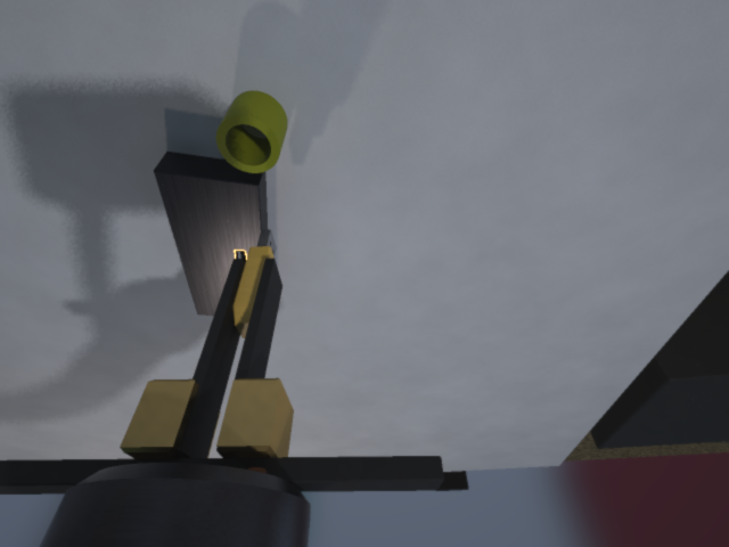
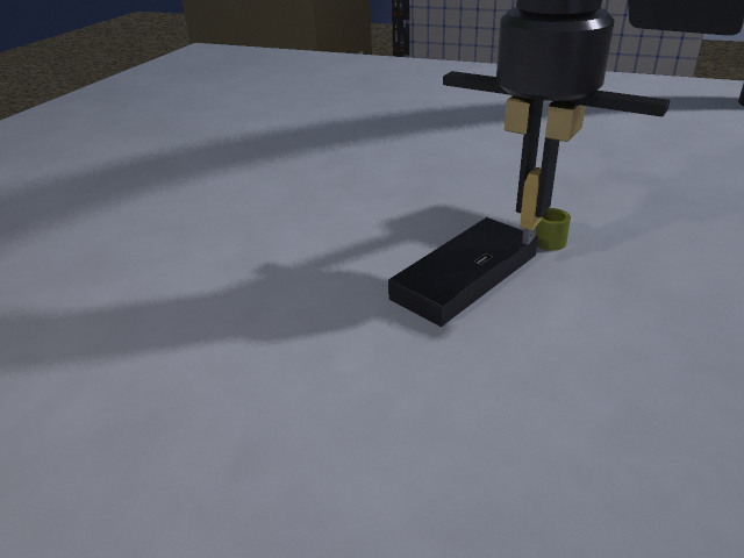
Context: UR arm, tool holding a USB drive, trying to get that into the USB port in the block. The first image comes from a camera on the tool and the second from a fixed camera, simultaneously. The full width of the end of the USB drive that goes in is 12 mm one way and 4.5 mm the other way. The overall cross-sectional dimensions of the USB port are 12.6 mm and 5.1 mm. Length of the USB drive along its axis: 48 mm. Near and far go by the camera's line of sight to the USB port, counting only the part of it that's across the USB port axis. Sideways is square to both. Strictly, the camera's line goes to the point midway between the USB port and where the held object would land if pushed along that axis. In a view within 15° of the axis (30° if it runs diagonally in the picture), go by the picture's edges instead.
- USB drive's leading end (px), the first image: (269, 239)
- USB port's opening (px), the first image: (241, 258)
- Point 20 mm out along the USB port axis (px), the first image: (231, 288)
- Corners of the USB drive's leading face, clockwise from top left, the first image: (261, 229), (271, 229), (276, 248), (267, 248)
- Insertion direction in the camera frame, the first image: [-0.01, -0.74, 0.67]
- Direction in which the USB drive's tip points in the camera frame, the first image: [-0.01, -0.75, 0.66]
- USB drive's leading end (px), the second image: (528, 239)
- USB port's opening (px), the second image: (483, 259)
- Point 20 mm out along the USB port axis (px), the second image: (485, 232)
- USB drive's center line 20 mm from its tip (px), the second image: (531, 212)
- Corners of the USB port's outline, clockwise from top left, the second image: (474, 261), (485, 253), (492, 256), (480, 264)
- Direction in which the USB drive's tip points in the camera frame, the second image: [0.05, 0.82, 0.57]
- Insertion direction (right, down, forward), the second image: [0.04, 0.82, 0.57]
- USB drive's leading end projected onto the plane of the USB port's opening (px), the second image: (527, 251)
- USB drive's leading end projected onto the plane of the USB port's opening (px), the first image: (272, 226)

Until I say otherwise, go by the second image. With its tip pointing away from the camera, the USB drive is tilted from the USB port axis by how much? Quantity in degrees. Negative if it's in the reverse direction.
+1

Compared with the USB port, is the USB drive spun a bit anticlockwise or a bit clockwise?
anticlockwise

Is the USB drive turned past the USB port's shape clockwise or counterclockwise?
counterclockwise

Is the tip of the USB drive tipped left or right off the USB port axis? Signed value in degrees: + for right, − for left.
0

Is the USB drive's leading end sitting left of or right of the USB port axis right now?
Right

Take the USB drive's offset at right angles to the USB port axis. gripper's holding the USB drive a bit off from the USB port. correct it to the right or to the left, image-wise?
to the left

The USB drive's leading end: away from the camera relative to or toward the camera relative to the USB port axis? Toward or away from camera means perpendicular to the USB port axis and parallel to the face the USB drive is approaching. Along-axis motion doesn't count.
Away

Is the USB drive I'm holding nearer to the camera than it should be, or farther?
It's farther than it should be.
